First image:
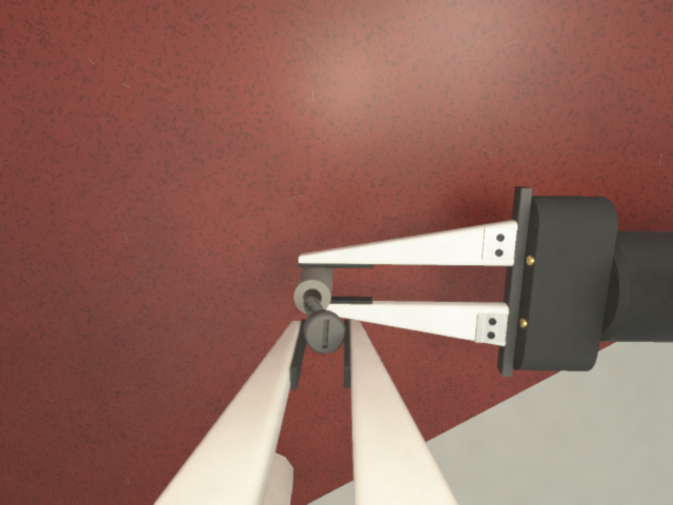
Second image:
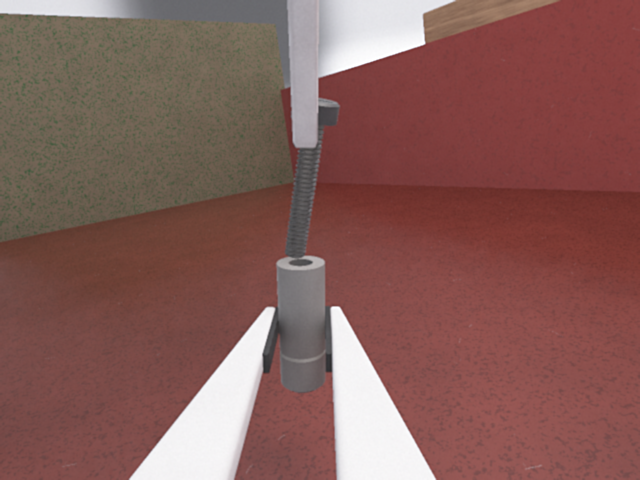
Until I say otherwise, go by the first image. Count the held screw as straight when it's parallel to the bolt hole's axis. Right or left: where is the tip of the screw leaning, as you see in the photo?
left
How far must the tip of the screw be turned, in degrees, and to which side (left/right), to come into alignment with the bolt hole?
7 degrees, right
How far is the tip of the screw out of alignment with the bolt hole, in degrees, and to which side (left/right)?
7 degrees, left
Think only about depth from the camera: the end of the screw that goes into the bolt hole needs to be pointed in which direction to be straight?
Toward the camera
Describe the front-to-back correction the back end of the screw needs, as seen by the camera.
Leaning away from the camera
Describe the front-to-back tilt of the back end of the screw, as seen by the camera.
Leaning toward the camera
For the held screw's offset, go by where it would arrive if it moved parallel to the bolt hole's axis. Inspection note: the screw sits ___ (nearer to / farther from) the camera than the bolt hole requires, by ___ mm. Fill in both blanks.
Farther from, 2 mm
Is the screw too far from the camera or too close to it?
Too far from the camera, by 2 mm.
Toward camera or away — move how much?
2 mm toward the camera.
